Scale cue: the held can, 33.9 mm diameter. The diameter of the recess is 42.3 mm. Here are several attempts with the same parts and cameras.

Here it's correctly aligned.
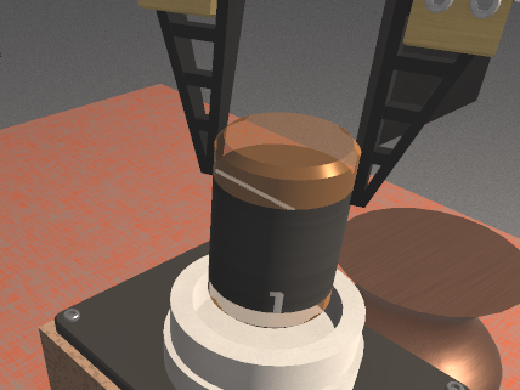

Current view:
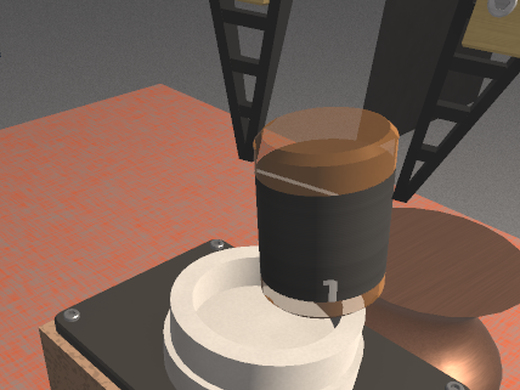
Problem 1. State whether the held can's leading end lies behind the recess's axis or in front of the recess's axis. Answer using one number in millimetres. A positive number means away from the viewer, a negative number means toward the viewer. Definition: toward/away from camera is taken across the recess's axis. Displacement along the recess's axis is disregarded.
6.2

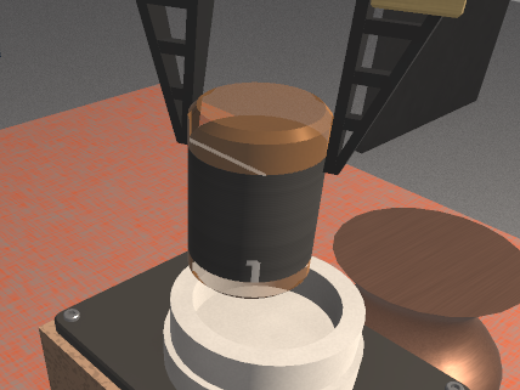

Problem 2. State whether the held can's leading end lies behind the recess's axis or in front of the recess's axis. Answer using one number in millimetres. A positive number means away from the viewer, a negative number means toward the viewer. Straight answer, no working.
5.2
